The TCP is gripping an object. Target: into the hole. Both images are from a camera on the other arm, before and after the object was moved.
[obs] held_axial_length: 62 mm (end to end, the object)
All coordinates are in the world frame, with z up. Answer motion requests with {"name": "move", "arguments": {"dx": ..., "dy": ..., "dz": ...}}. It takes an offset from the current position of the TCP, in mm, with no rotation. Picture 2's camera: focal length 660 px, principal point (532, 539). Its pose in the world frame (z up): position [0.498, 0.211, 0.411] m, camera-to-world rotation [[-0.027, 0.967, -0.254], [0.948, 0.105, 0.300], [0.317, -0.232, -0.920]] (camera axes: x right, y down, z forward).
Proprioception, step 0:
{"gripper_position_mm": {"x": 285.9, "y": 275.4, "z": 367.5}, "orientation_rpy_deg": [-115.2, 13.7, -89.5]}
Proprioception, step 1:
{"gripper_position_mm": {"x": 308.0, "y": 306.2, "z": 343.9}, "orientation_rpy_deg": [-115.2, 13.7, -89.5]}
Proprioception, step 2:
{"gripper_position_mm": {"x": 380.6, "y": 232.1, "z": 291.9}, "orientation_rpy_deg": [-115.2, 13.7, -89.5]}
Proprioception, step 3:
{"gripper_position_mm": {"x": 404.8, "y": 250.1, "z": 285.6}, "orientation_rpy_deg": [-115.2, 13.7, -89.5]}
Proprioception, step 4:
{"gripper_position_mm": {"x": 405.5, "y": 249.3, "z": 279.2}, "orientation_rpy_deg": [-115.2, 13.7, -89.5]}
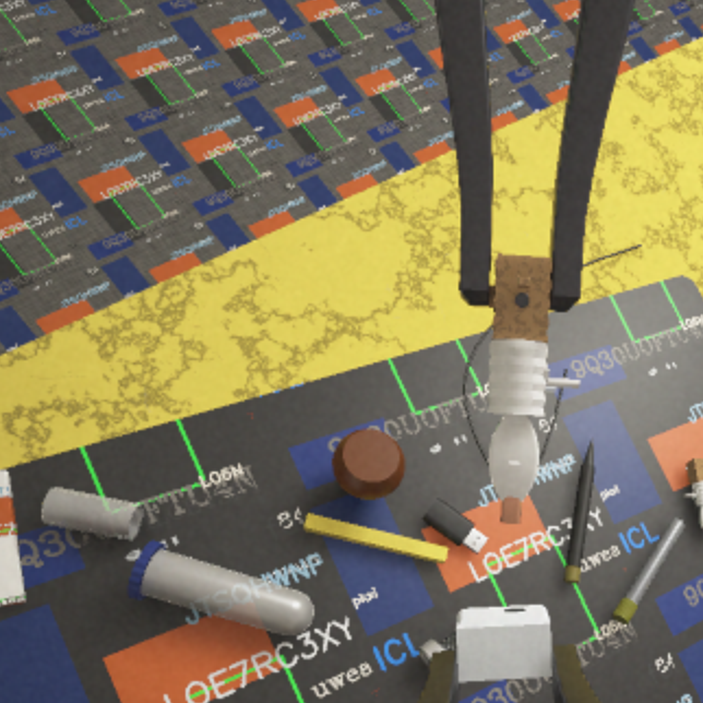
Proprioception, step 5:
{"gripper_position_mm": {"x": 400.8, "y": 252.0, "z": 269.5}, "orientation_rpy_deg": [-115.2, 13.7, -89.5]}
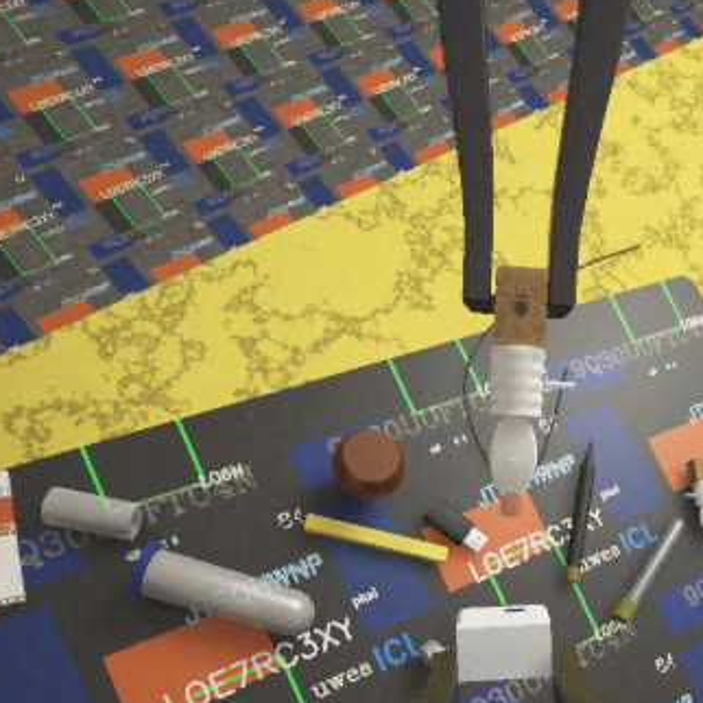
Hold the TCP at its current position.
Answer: {"name": "move", "arguments": {"dx": 0.0, "dy": 0.0, "dz": 0.0}}

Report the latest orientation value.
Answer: [-115.2, 13.7, -89.5]

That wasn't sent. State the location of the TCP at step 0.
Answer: {"x": 285.9, "y": 275.4, "z": 367.5}
